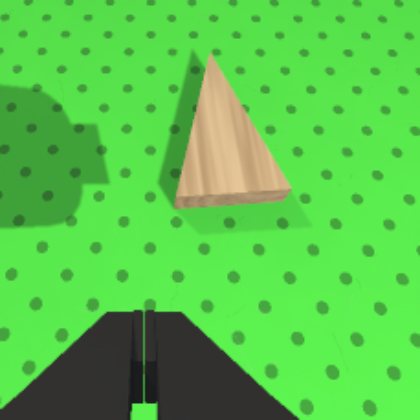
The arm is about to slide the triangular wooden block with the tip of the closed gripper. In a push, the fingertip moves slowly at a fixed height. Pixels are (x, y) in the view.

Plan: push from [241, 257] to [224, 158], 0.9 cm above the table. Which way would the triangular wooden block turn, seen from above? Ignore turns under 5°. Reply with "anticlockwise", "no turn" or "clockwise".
no turn
